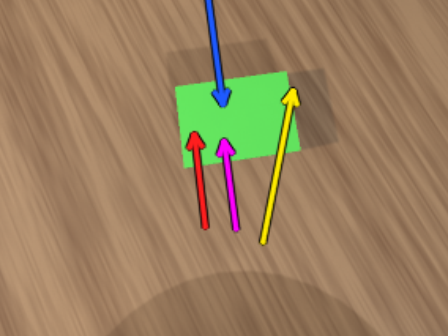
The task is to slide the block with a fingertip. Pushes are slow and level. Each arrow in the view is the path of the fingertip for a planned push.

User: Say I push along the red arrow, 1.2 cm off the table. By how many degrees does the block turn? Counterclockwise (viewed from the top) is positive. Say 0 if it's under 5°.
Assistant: -28
